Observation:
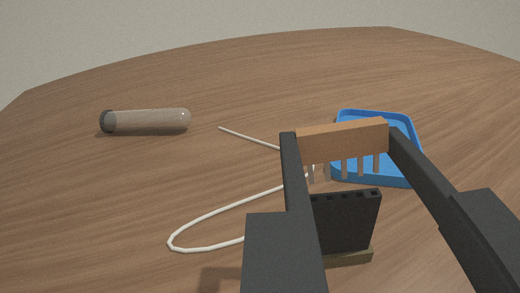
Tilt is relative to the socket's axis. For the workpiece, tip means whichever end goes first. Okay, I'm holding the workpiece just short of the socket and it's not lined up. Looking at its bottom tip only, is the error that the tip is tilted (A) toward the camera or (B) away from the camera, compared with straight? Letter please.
A
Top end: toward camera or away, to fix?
toward
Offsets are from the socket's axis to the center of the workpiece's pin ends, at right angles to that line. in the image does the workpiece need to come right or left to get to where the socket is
right
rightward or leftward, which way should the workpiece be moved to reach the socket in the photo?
rightward
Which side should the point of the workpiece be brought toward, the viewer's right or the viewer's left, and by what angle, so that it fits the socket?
The viewer's left, 8°
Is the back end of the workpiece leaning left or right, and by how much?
Left, 8°
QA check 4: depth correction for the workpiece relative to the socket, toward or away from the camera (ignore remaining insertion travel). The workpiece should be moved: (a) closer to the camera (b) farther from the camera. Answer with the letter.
b
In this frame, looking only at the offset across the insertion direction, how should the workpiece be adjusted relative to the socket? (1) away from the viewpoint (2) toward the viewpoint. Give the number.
1
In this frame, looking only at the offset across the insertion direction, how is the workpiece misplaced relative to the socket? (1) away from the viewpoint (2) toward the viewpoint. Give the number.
2
